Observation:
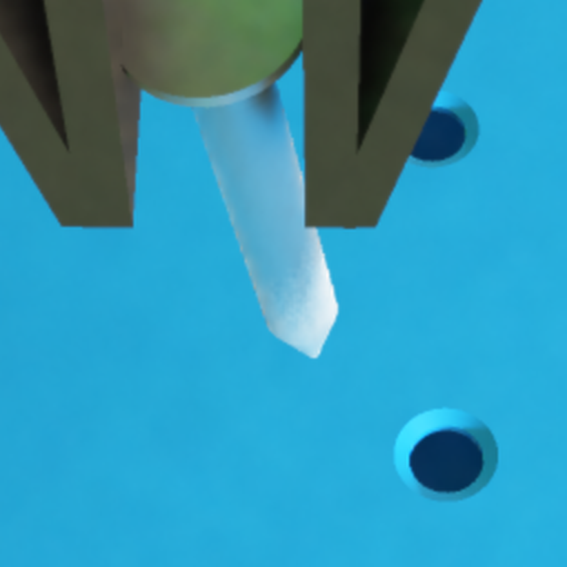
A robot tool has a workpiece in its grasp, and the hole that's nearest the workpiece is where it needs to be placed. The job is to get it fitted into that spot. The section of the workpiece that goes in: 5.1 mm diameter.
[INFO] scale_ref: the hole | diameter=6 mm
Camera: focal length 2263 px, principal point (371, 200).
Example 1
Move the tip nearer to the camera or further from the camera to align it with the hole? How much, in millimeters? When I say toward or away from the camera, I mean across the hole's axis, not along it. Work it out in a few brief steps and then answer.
Tip at (313, 353), hole at (446, 454)
Gap along the axis ≈ 19.3 mm
Pushed straight in, it lands at (322, 473)
Its miss has a component of 16.0 px nearer to the camera
Scale that way ≈ 11.25 px/mm
Offset = 16.0 / 11.25 = 1.4 mm
Answer: Further, 1.4 mm
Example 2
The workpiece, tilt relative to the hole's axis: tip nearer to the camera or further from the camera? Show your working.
If it were straight, the workpiece would be seen about 30° from end-on
It's seen about 24° from end-on
Its tail end leans 30 - 24 = 6° nearer to the camera, so its tip points further from the camera
Answer: Further
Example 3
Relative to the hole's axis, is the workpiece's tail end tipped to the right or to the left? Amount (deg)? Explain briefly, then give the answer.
Tip at (313, 353)
30 mm back along its center line: (254, 160)
If it were straight, that would be at (296, 111)
The difference has a component of 41.6 px to the left
At about 16.34 px/mm, that's 41.6 / 16.34 = 2.5 mm
Its tail end leans asin(2.5 / 30) = 5° that way, so its tip points to the right
Answer: Left, 5°
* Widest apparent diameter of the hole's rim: 75 px
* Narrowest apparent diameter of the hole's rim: 67 px
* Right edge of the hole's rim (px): (483, 453)
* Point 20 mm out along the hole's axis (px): (449, 328)
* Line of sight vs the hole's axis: 27°
